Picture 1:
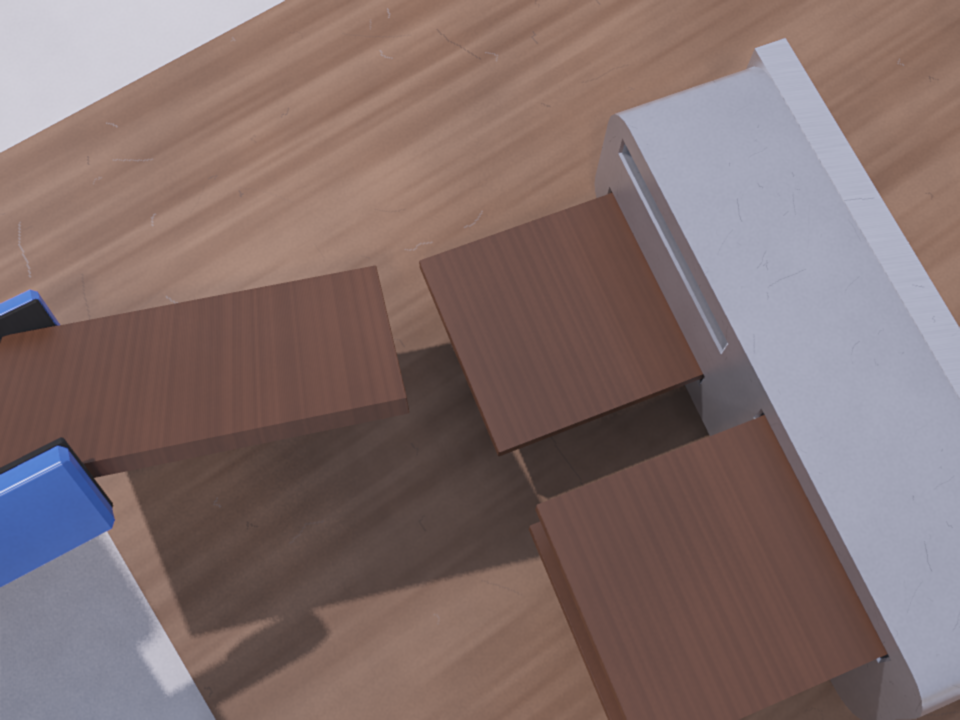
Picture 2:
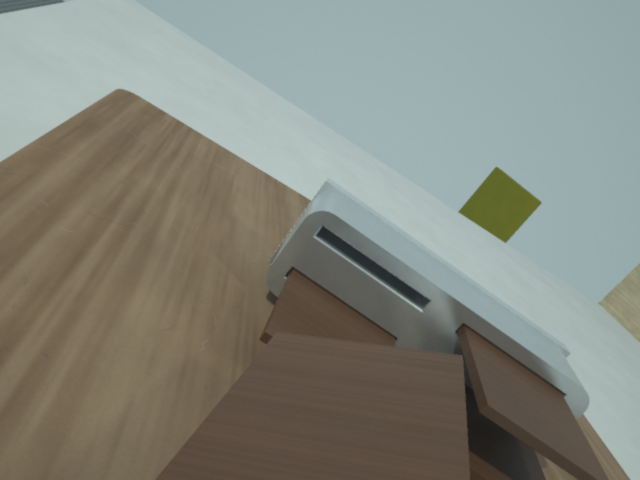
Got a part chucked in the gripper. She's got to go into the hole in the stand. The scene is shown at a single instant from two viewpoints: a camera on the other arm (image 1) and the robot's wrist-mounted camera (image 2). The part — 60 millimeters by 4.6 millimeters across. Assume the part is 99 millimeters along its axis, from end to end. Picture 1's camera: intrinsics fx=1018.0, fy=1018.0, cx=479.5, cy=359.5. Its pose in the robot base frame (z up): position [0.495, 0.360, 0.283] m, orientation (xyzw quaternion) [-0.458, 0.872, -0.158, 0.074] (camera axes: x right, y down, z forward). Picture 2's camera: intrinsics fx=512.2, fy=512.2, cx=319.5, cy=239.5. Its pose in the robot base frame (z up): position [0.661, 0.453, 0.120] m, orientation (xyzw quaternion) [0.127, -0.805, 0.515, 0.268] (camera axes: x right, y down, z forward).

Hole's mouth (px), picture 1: (670, 243)
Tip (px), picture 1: (391, 332)
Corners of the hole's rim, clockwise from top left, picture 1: (623, 141), (726, 342), (720, 351), (619, 153)
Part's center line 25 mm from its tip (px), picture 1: (291, 352)
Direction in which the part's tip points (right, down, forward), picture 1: [0.98, -0.20, 0.10]
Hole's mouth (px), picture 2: (373, 269)
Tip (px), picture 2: (365, 349)
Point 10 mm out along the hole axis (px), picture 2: (372, 277)
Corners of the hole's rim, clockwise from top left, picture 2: (322, 226), (430, 301), (422, 310), (315, 236)
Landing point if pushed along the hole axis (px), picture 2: (371, 263)
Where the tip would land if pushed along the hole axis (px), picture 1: (667, 233)

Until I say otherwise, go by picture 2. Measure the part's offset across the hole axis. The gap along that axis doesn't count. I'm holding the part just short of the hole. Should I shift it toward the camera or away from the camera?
I should shift it away from the camera.

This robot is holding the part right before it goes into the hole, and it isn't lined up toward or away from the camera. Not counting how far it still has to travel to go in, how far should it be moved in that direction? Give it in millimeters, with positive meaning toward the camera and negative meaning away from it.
-2.7 mm

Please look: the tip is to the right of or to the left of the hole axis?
Left

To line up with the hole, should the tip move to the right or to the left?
Right

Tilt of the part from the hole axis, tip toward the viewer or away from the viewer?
Away

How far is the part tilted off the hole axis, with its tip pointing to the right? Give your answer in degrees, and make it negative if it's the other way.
7

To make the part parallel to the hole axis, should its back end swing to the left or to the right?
Right

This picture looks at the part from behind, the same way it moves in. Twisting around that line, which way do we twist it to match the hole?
Clockwise.

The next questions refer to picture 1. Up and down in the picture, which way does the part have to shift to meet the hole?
Down

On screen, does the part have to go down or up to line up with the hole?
Down
